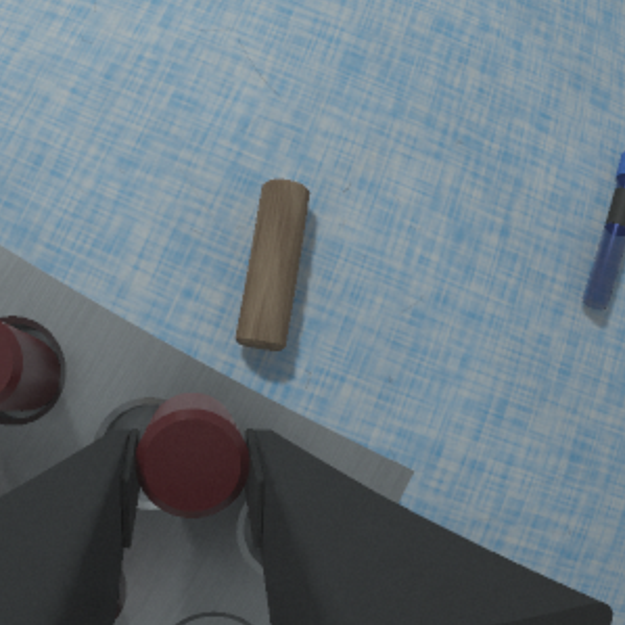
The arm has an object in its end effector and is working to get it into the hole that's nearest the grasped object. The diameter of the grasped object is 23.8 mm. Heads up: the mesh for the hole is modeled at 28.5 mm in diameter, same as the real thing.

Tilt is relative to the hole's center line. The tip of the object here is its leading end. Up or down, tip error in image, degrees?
Up 5°

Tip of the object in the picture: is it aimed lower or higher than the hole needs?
higher

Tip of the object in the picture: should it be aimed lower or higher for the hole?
lower

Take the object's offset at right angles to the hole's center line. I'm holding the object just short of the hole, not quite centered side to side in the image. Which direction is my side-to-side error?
Rightward.

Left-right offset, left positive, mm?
-11.9 mm

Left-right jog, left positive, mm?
11.9 mm

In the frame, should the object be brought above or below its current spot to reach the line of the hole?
Below

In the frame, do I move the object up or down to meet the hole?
down

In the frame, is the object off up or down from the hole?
up
